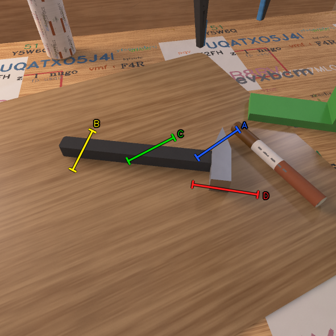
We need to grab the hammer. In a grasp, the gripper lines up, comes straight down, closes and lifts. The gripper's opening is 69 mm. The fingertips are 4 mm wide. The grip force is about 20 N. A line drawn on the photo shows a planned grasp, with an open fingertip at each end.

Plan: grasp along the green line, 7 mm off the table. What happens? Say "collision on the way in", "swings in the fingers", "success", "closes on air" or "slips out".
swings in the fingers
